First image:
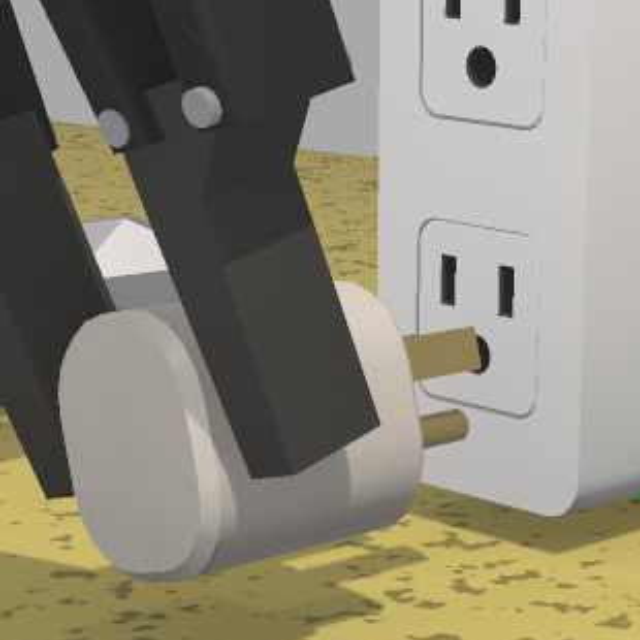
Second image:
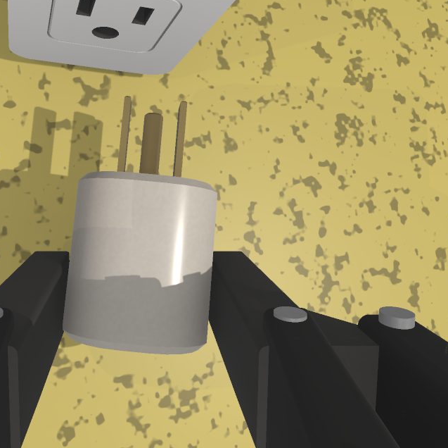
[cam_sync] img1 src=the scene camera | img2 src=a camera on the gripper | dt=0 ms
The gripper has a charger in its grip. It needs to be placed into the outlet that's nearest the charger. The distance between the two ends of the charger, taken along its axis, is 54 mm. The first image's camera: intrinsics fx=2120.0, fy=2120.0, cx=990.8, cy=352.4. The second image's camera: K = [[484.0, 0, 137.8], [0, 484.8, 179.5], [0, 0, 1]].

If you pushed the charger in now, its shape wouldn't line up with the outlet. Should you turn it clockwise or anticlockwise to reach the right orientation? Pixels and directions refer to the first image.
Turn it clockwise.

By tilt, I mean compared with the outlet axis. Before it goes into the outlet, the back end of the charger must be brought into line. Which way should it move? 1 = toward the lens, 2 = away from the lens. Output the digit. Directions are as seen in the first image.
1

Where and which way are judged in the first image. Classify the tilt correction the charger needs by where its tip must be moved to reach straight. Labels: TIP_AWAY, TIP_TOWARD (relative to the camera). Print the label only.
TIP_AWAY

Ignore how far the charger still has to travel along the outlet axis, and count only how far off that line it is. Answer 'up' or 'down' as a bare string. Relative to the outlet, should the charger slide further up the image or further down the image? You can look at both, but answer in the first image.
up

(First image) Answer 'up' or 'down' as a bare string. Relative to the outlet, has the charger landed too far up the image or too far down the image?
down

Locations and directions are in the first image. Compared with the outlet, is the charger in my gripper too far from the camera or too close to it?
It's too close to the camera.

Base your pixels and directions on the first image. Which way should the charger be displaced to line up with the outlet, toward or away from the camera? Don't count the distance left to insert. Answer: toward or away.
away
